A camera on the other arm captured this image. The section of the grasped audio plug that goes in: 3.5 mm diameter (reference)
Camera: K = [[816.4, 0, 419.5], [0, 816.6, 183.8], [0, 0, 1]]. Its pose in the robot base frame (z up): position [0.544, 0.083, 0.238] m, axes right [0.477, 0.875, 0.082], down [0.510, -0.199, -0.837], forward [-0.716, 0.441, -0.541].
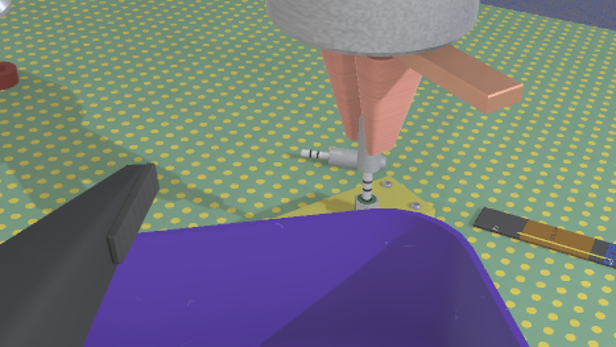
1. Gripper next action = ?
It's lined up and straight, so slide it straight in.
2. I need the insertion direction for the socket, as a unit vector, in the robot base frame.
[0.00, 0.00, -1.00]
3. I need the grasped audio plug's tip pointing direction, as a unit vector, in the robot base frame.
[0.00, 0.00, -1.00]
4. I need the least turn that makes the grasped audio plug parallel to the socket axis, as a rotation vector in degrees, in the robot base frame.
[0, 0, 0]
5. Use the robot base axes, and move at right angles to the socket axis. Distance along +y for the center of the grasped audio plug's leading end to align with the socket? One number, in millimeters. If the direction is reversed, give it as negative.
0.0
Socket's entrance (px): (366, 198)
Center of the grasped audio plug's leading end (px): (366, 198)
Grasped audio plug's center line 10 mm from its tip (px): (367, 176)
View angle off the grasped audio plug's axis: 56°
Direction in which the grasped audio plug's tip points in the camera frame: [-0.08, 0.83, 0.54]
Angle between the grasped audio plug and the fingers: 2°
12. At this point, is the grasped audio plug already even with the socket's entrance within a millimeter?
Yes
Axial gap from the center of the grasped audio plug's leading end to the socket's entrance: 0.2 mm
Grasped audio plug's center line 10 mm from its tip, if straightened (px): (367, 176)
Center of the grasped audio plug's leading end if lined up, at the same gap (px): (366, 198)
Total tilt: 0°
